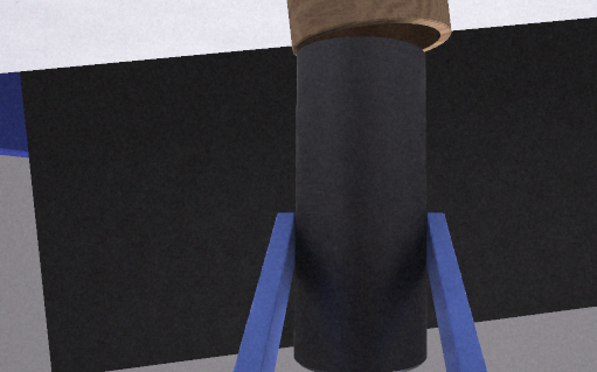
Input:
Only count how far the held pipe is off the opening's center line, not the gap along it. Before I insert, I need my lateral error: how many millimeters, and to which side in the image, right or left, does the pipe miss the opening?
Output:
3.5 mm, left
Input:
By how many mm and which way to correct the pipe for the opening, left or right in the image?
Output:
3.5 mm right
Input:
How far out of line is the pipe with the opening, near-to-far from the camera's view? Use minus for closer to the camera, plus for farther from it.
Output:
-2.5 mm
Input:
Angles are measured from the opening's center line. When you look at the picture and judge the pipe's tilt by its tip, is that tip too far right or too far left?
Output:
The tip is too far right.
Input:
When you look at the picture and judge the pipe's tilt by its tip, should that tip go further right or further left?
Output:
The tip should go further left.
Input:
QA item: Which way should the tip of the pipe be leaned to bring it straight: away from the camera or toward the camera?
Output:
The tip should be leaned 3° toward the camera.
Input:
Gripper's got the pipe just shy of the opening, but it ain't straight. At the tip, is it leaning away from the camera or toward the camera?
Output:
Away
